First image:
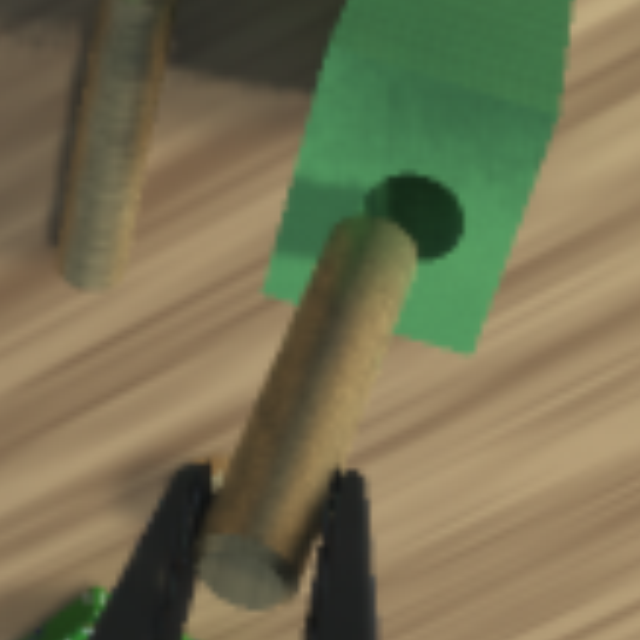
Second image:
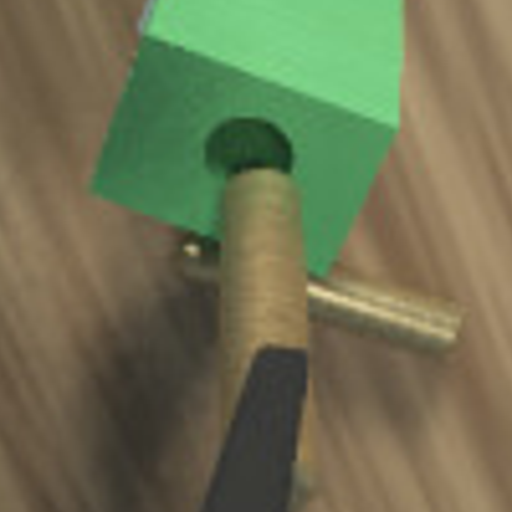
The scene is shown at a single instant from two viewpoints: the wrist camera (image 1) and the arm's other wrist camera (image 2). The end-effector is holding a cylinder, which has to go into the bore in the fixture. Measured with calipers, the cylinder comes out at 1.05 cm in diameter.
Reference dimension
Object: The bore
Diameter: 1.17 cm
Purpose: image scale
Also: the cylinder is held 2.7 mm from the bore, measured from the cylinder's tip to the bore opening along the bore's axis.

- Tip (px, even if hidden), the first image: (374, 246)
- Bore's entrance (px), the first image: (412, 219)
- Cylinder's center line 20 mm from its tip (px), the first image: (325, 367)
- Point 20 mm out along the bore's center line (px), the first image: (386, 323)
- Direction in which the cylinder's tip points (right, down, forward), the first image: [0.18, -0.54, 0.82]
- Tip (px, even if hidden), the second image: (261, 195)
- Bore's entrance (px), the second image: (248, 156)
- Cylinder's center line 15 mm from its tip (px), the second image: (262, 274)
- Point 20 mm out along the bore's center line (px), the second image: (232, 246)
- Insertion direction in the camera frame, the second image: [-0.06, -0.47, 0.88]
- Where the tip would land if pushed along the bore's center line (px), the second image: (263, 183)
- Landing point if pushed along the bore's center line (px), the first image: (378, 233)
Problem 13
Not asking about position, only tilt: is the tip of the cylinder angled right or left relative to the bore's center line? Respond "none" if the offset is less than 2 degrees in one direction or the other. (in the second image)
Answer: Left
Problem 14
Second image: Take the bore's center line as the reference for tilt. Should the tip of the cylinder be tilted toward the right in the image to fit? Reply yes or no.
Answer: yes
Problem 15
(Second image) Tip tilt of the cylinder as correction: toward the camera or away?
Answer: As correction, the tip should be tilted 5° away from the camera.
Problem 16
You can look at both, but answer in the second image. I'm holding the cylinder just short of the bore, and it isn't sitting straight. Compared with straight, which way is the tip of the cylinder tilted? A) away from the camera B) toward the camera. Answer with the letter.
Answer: B
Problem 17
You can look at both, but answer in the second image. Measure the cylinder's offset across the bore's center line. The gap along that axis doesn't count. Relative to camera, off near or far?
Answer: Far
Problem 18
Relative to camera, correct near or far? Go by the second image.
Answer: Near
